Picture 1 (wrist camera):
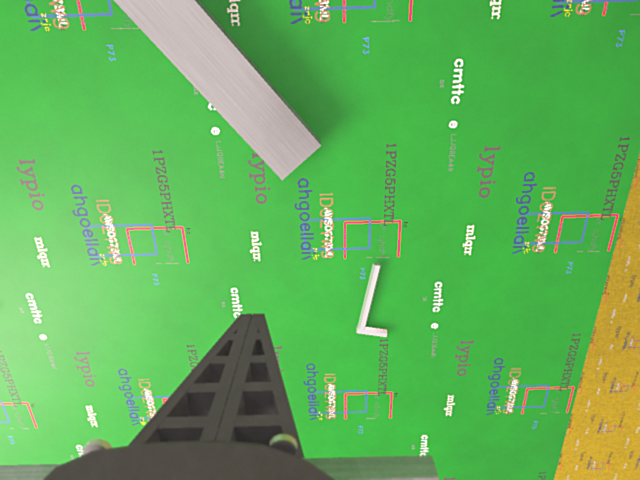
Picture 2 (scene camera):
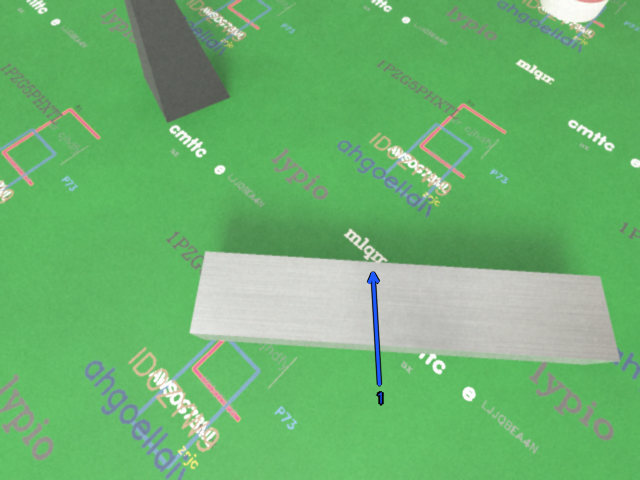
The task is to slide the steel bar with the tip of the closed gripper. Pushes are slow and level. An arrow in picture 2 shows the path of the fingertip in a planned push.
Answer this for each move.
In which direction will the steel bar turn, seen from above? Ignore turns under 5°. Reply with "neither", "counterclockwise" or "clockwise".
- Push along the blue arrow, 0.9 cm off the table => clockwise
